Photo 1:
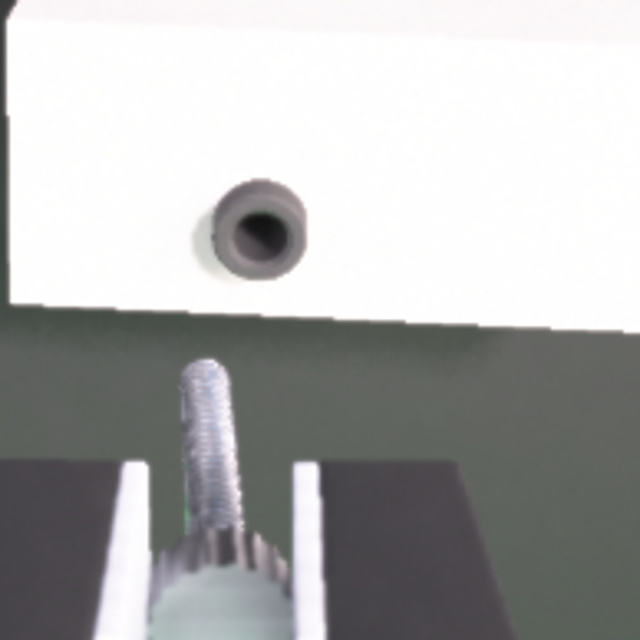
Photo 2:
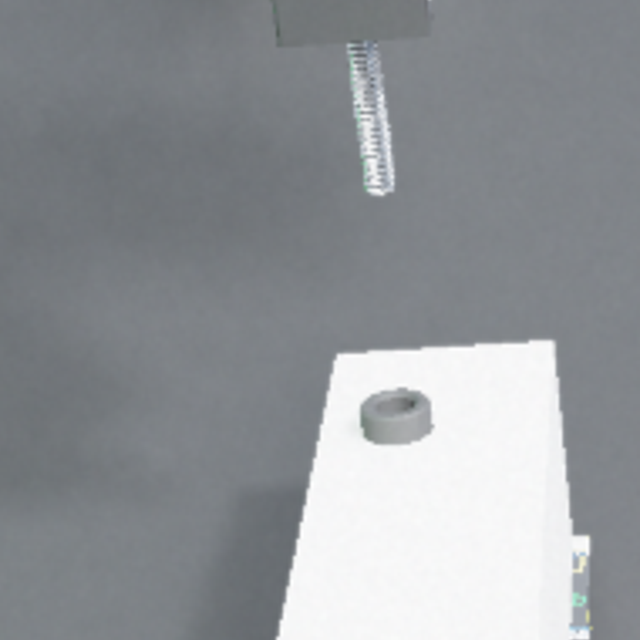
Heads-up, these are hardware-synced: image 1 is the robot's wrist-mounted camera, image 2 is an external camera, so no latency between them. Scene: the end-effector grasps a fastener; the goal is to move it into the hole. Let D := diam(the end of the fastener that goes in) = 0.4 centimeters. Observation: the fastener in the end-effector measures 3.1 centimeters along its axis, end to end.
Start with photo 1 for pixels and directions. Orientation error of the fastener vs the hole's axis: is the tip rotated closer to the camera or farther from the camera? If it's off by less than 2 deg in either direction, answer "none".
none
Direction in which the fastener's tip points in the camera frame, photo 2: [0.01, 0.85, 0.53]
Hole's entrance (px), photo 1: (260, 240)
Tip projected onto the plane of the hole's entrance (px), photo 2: (404, 388)
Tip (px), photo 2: (380, 188)
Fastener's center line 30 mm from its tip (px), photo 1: (221, 618)
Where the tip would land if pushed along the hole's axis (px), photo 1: (217, 228)
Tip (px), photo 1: (204, 379)
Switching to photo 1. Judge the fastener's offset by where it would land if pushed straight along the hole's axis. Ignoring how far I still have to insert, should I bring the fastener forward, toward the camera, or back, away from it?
I should bring it back.
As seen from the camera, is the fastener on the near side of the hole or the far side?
near
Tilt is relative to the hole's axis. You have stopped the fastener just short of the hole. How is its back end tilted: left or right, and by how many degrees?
Right, 5°
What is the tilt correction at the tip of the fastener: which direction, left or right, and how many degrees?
Right, 5°
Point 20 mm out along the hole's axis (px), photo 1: (257, 337)
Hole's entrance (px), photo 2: (394, 402)
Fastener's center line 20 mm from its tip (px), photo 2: (363, 50)
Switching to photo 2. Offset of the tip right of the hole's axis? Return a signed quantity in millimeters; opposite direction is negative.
2
